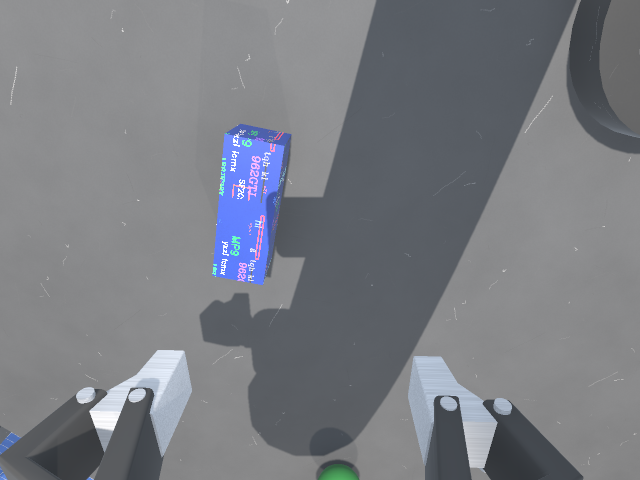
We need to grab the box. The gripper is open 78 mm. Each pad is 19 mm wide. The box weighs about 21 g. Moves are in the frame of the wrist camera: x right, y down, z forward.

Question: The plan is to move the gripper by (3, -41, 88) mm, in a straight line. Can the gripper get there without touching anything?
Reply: No.

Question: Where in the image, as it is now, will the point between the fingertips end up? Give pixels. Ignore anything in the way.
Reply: (312, 250)

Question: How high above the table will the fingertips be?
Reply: 23 mm
